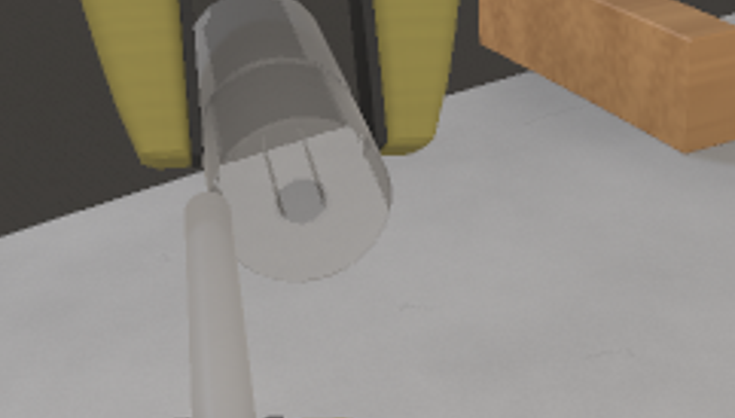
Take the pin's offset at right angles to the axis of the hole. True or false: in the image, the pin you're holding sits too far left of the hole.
True
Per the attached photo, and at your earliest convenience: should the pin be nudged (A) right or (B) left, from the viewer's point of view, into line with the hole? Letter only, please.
A
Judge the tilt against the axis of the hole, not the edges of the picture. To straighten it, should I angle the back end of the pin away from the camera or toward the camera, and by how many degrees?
Away from the camera, 3.3 degrees
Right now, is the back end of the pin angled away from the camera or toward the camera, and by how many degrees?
Toward the camera, 3.3 degrees
